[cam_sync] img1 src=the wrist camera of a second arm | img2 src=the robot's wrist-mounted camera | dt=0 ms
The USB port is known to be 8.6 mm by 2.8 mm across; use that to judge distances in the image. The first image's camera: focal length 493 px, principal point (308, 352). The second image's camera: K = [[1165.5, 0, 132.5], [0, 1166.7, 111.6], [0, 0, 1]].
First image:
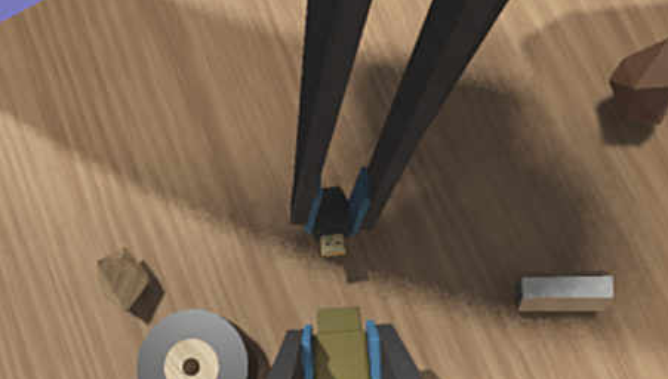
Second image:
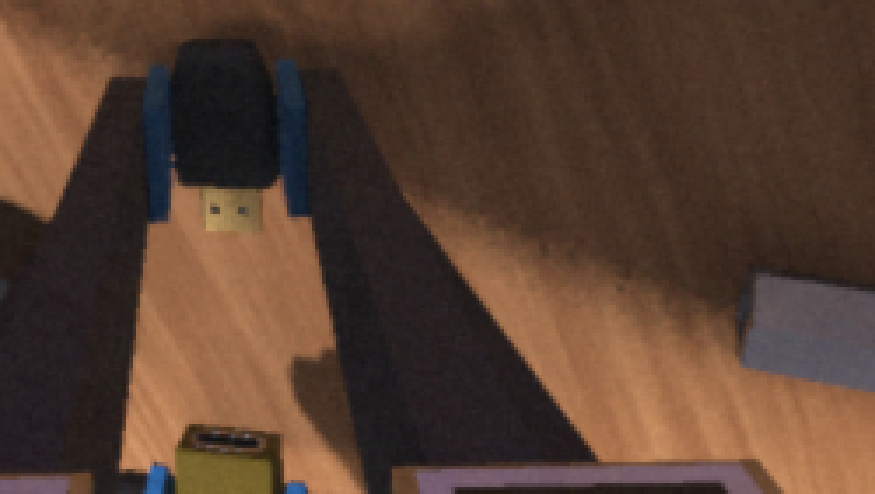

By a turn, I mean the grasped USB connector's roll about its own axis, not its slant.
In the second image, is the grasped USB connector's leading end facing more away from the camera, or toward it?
away

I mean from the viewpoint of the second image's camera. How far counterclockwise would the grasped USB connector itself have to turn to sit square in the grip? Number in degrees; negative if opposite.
+17
